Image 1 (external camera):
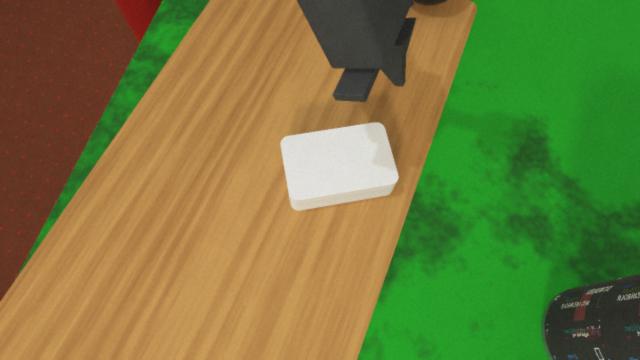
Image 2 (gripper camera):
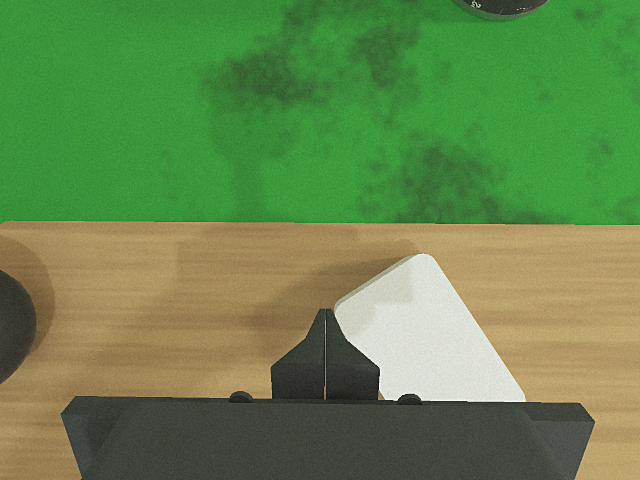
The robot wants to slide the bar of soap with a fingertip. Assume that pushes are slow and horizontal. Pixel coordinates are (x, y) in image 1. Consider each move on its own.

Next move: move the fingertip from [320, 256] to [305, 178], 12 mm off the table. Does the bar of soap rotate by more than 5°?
Yes

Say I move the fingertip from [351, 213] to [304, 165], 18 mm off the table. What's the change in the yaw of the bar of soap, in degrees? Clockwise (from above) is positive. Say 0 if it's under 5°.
37

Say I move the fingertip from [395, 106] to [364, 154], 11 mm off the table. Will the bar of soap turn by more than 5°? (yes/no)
yes

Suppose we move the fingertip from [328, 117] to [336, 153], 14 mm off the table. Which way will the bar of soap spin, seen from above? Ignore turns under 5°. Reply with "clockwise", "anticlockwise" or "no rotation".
no rotation

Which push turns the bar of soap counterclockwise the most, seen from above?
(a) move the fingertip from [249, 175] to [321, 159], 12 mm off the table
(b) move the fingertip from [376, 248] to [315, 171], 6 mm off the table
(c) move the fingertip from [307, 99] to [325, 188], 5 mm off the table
(c)

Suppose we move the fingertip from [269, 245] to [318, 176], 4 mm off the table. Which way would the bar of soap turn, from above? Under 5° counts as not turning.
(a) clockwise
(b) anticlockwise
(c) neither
a

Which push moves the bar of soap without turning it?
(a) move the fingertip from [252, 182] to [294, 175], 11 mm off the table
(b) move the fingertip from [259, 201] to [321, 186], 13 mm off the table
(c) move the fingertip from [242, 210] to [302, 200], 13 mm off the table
(a)
